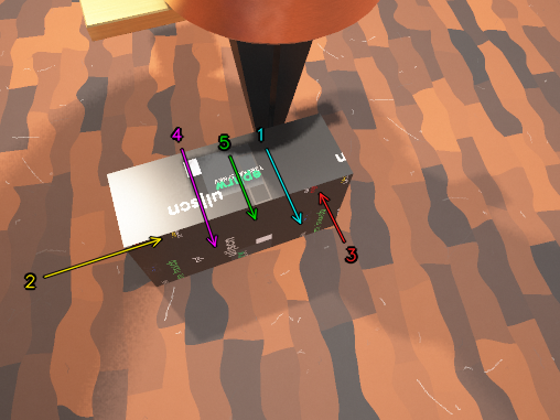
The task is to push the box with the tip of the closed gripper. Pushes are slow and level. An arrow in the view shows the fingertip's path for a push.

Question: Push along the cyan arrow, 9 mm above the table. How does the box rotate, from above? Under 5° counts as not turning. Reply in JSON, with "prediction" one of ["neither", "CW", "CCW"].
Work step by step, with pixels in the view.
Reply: The push goes from (266, 149) to (300, 222).
In the view, it goes mostly down.
The center of mass is at (234, 203). Projected to the push's height, it's at (236, 219).
The push's line passes right of the center of mass.
Pushing down, right of the center of mass, turns it clockwise.
Answer: {"prediction": "CW"}
